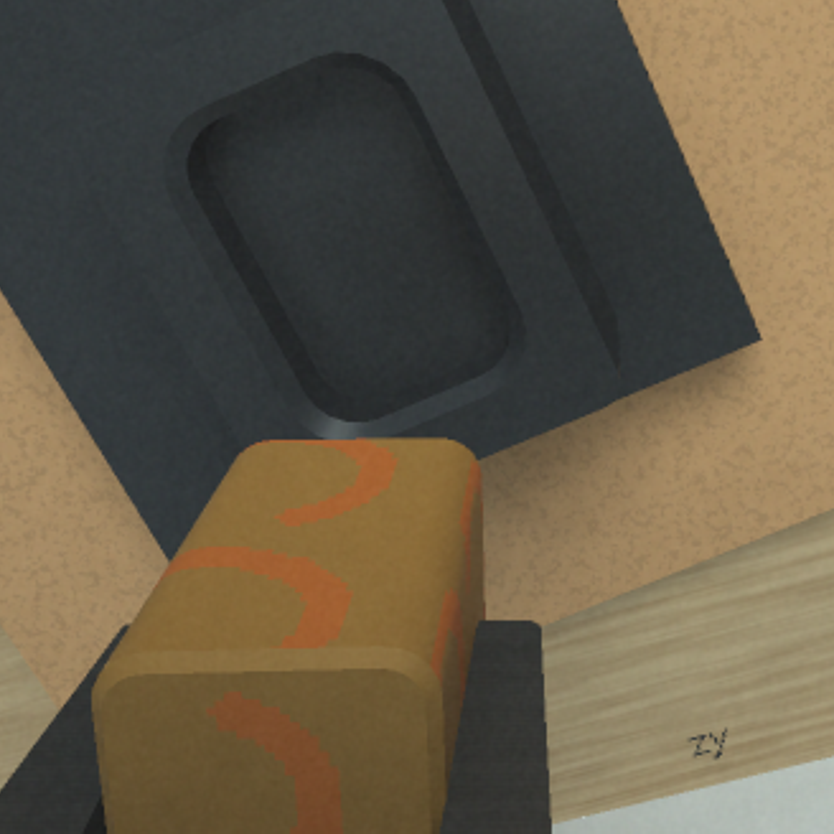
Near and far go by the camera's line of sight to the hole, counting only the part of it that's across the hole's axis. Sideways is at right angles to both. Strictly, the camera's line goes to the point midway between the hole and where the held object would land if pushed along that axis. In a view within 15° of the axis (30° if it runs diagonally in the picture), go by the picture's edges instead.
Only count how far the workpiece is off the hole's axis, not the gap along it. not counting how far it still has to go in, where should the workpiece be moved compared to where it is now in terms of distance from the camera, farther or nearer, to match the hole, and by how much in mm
nearer, 9.2 mm
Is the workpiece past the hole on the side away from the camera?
Yes
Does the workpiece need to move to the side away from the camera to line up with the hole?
No
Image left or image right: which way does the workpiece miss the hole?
Image right
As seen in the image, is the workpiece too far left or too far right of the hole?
Too far right
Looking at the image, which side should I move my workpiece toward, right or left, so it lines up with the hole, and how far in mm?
Left, 12.1 mm
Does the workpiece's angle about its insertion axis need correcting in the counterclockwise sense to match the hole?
Yes.
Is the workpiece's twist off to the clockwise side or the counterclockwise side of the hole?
clockwise
